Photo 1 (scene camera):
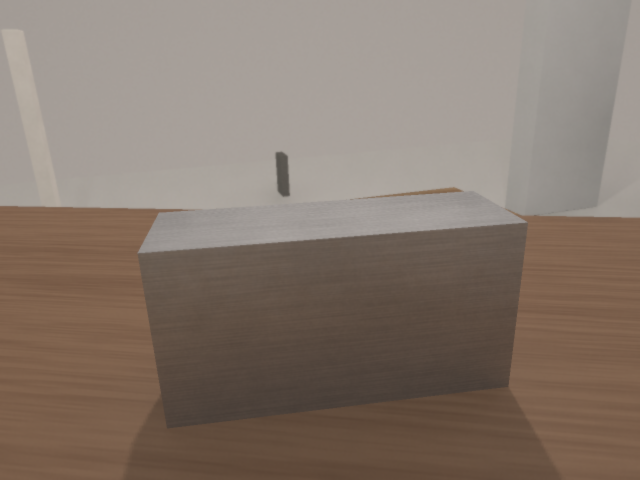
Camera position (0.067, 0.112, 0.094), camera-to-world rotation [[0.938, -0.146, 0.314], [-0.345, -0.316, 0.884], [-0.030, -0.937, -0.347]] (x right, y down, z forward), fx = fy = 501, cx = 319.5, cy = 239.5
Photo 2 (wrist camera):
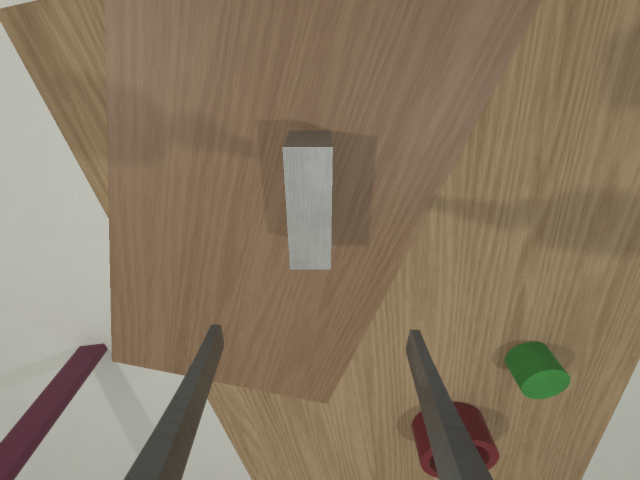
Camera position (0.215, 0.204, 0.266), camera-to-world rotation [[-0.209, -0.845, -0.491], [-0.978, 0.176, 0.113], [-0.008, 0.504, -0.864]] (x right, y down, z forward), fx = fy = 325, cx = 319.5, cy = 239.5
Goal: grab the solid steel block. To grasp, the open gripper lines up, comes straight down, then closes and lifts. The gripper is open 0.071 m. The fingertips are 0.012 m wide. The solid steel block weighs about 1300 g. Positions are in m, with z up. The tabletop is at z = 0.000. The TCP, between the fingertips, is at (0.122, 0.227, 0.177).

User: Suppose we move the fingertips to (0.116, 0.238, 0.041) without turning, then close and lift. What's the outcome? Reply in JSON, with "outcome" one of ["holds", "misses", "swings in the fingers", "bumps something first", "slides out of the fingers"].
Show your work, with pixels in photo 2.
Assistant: Open fingertips: (259, 207) and (353, 210)
Their height above the table: 0.041 m
Way in: clear.
The fingers overlap it by 0.010 m from their tips.
Width at the pads: 0.032 m
Once gripped, the pads press on it head-on.
Weight: about 1300 g
Center of mass: (310, 200), 0.001 m horizontally from the middle of where it's gripped
The pads can hold that.
Answer: {"outcome": "holds"}

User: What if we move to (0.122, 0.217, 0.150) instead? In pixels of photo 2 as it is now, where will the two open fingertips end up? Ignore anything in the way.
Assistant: (259, 286) and (417, 290)

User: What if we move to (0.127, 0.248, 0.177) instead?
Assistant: (165, 333) and (350, 337)

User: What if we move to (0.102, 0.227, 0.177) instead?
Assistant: (240, 368) and (411, 373)

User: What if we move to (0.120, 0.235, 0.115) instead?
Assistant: (238, 254) and (367, 258)
